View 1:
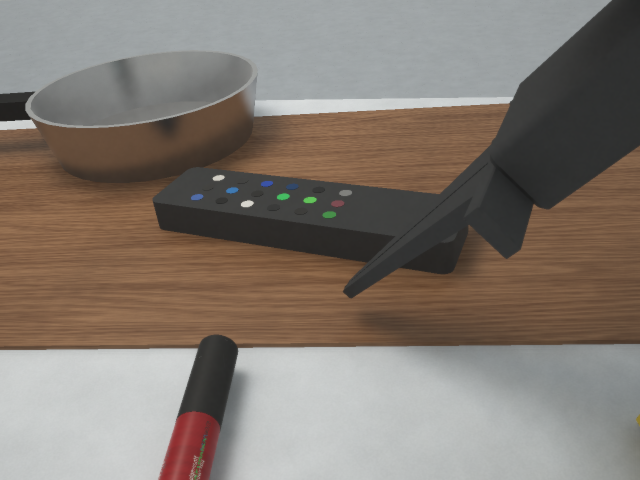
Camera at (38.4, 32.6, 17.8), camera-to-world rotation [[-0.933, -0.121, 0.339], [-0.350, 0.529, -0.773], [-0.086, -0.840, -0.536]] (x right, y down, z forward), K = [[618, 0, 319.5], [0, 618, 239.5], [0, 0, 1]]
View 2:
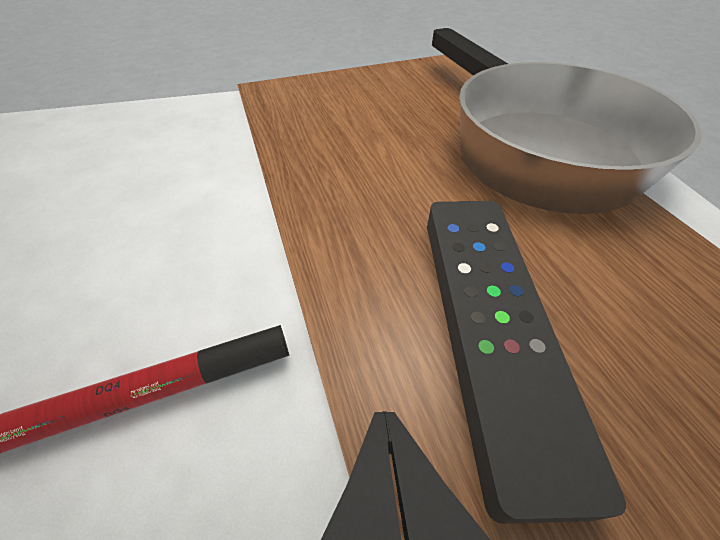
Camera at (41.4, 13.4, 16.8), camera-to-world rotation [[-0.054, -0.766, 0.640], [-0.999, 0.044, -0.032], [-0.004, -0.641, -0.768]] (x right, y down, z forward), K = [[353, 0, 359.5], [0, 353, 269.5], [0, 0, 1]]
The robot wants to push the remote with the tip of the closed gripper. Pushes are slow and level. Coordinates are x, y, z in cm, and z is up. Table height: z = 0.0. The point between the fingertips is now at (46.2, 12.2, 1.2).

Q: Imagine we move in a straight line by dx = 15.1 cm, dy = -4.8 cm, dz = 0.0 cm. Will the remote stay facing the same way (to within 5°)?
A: Yes.

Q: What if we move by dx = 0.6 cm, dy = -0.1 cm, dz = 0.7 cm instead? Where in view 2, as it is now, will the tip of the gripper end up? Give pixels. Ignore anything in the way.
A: (386, 397)

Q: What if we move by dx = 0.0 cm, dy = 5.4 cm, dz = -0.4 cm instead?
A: (259, 426)

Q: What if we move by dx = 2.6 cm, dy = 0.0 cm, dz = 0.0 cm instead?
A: (378, 359)

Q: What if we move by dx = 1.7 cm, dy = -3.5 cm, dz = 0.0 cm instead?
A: (457, 374)
